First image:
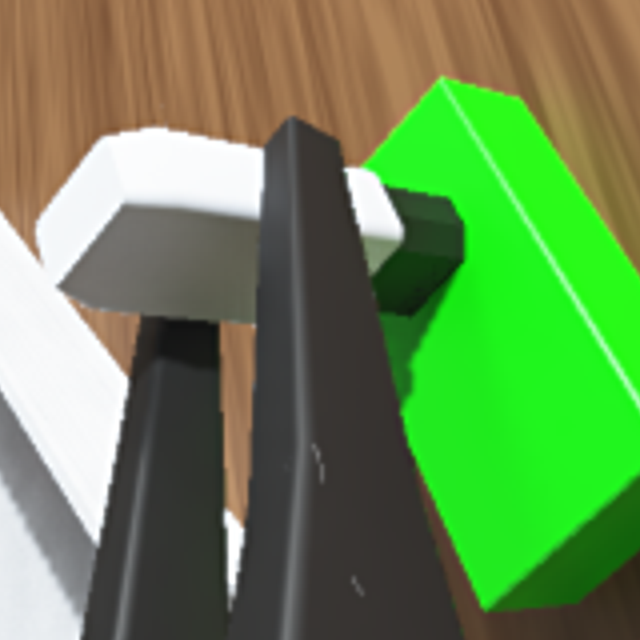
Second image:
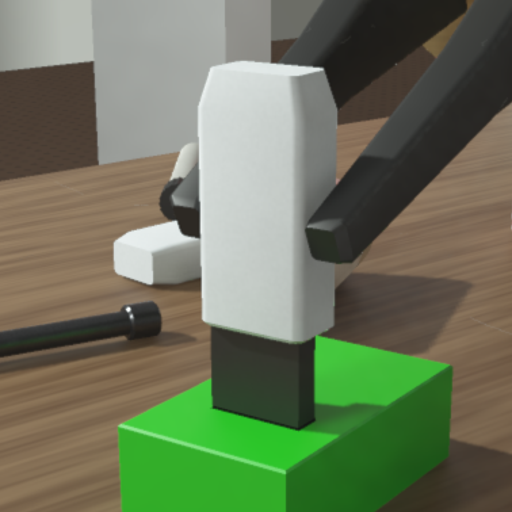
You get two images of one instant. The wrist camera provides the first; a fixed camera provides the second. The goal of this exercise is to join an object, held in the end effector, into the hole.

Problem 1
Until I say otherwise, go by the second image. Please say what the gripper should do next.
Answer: It's lined up and straight, so guide it straight in.
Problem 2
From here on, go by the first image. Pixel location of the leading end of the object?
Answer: (423, 262)
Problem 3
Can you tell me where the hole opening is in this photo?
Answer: (423, 262)
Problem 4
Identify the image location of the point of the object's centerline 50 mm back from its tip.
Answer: (117, 217)
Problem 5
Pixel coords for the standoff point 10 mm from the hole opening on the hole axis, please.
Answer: (371, 254)
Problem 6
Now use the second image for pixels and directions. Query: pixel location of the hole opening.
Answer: (268, 411)
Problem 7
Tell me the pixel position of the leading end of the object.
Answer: (268, 409)
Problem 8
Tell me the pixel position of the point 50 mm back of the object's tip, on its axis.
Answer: (267, 102)
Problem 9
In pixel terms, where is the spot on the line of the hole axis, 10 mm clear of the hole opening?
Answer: (268, 353)
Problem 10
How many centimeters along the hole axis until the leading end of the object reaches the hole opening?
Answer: 0.0 cm
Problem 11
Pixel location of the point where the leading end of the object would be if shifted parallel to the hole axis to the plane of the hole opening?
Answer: (268, 410)
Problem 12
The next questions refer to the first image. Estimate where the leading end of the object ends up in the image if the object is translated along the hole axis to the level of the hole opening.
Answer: (424, 262)
